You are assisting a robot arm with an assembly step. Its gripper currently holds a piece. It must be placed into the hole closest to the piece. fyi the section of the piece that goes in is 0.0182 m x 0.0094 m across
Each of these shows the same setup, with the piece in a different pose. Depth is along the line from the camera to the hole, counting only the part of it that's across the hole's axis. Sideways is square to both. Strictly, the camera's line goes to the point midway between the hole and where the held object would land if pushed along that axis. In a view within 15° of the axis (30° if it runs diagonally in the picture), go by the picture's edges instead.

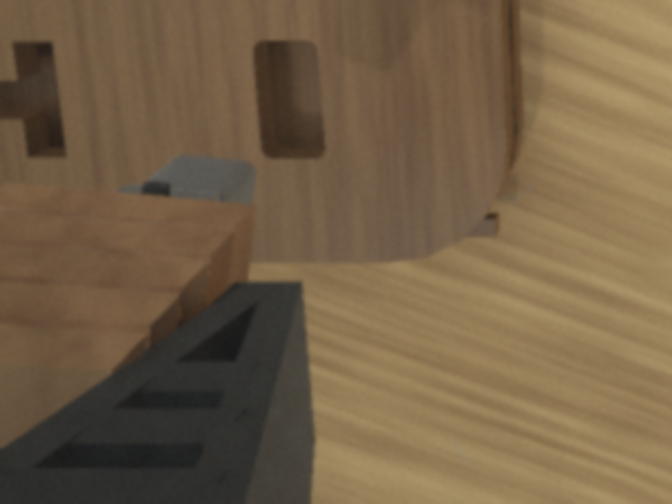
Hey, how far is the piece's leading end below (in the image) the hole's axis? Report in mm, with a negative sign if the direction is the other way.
8
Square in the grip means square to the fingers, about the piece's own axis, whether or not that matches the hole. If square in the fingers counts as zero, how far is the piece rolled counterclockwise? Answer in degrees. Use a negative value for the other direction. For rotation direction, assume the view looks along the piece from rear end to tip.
-10.0
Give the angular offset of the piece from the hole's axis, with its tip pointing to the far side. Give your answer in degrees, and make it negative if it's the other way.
8.5
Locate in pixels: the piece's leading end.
(209, 227)
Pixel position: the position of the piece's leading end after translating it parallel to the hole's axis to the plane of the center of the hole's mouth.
(320, 142)
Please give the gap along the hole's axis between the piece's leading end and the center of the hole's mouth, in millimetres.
29

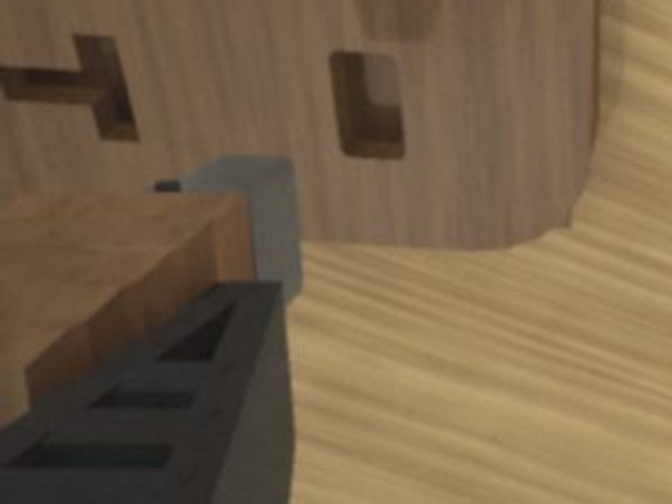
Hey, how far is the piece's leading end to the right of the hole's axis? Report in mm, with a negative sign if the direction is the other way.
-3
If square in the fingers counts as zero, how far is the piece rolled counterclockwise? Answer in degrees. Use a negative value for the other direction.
0.0
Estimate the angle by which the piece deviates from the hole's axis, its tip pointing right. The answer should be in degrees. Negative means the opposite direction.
9.0
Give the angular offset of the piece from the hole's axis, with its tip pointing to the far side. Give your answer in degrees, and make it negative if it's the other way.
12.8
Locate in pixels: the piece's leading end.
(261, 224)
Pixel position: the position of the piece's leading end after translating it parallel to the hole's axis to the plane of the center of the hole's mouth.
(346, 105)
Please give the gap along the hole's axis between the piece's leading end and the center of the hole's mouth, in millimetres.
26

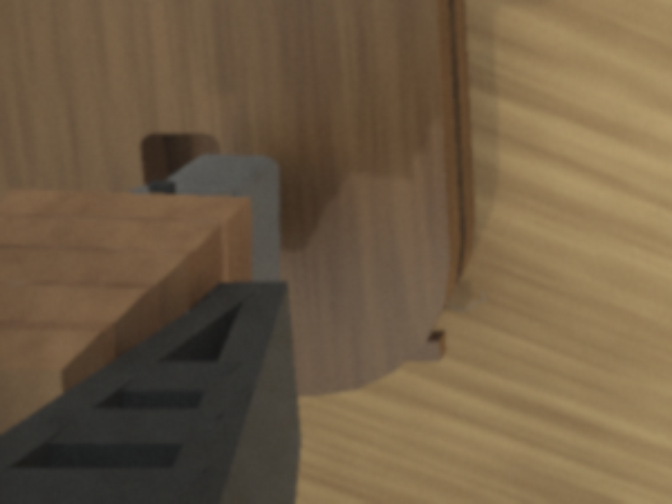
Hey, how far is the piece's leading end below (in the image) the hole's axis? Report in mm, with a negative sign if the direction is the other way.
6
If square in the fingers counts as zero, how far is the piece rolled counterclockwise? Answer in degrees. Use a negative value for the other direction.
-4.0
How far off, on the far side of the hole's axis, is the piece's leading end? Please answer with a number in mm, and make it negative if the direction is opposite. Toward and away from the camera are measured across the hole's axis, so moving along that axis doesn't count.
-7
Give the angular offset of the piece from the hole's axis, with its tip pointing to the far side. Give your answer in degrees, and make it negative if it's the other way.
3.4
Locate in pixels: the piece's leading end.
(240, 224)
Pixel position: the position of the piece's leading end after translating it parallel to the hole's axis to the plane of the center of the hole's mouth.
(260, 208)
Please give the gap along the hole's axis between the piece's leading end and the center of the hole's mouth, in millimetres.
5

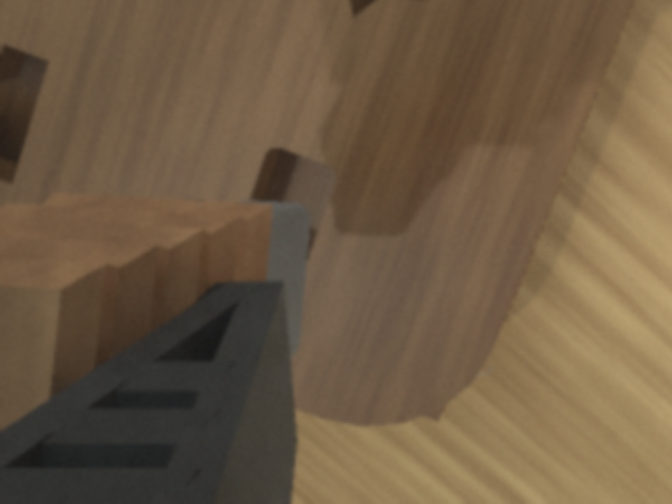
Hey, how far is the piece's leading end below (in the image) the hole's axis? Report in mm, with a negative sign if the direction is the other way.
4
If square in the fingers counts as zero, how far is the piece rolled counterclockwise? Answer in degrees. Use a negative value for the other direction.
-2.8
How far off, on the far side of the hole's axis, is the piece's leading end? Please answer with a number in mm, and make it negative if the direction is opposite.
-2
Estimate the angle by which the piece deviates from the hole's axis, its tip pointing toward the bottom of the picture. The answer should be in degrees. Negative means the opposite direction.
10.6
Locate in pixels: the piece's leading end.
(268, 277)
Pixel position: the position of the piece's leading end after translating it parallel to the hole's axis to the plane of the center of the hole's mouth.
(315, 230)
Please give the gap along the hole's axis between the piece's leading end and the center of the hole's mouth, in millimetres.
12

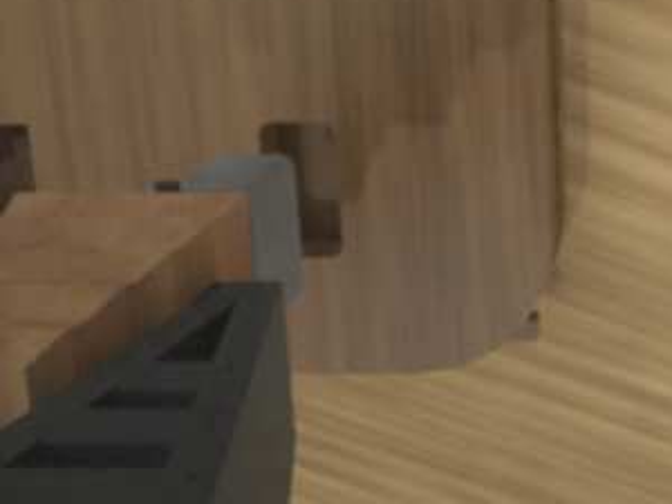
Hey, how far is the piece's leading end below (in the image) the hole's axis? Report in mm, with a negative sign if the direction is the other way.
0
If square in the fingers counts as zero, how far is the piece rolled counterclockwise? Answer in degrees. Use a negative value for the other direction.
0.0
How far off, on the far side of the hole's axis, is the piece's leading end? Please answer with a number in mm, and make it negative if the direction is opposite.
0
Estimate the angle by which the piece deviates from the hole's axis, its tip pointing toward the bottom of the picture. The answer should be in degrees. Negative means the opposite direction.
0.0
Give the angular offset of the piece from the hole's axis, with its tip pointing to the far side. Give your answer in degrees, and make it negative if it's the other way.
0.0
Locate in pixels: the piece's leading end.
(261, 224)
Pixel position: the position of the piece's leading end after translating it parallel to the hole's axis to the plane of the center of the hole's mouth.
(301, 190)
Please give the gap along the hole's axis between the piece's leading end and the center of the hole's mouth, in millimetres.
10

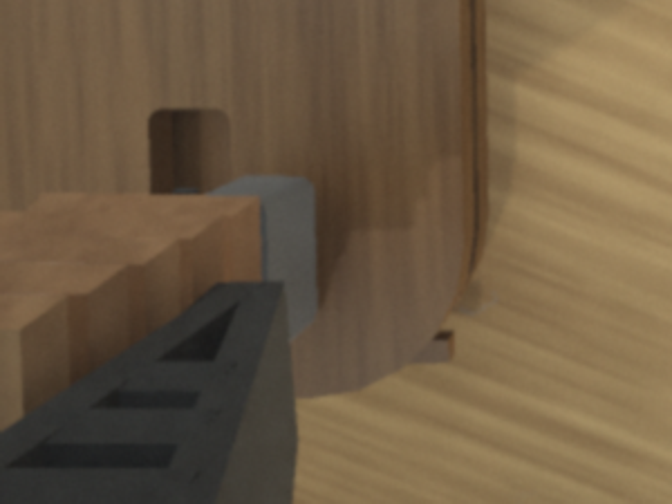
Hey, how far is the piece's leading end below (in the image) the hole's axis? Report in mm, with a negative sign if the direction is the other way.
12
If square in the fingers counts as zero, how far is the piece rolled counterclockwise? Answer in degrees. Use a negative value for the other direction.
0.0
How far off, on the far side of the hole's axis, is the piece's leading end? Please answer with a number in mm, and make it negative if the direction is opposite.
-5
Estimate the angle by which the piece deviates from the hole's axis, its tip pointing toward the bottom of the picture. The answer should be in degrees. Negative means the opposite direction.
1.8
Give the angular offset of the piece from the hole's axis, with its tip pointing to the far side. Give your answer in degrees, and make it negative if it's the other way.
-2.8
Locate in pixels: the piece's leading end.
(279, 248)
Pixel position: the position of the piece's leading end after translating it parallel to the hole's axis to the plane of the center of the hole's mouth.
(281, 247)
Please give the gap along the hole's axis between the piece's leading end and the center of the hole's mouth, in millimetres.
0

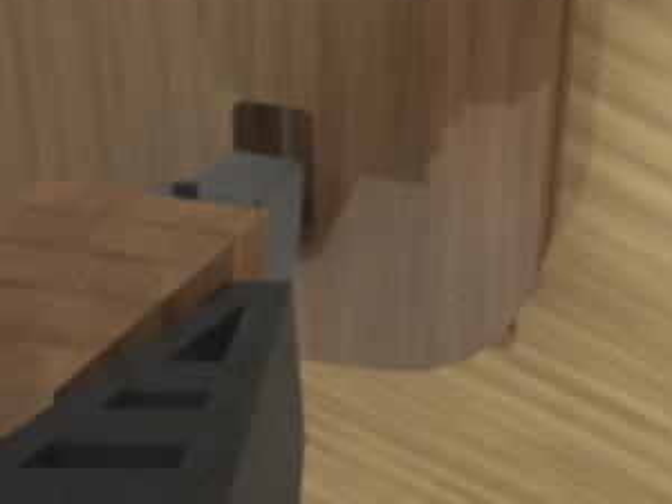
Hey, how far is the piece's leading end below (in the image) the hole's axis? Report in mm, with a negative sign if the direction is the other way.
3
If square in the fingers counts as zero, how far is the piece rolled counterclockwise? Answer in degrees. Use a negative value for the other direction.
-8.8
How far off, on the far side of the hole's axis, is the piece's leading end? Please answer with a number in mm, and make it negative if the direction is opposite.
4
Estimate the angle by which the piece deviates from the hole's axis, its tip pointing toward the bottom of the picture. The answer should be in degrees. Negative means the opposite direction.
2.9
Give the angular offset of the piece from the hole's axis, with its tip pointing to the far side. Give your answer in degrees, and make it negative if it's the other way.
6.9
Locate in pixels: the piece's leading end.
(262, 224)
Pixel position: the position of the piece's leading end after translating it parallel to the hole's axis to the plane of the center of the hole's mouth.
(273, 213)
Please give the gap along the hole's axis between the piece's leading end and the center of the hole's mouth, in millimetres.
2

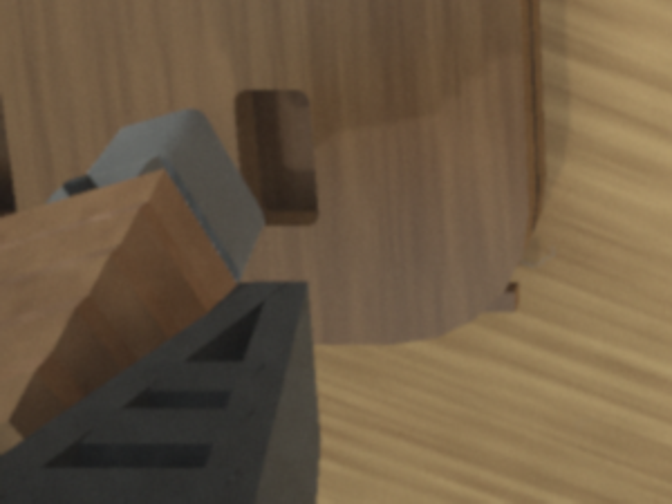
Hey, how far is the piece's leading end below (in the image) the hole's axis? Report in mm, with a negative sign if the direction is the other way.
-4
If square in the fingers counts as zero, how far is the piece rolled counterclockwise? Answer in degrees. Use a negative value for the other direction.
13.1
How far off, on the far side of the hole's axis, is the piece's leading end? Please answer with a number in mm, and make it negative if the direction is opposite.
2
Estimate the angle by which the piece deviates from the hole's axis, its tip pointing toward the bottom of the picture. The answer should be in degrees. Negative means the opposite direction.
-18.2
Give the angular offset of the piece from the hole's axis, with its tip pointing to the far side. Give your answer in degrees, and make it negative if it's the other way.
1.4
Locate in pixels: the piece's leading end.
(196, 176)
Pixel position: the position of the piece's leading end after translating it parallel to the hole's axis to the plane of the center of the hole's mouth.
(248, 143)
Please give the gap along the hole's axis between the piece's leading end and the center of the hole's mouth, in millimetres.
11
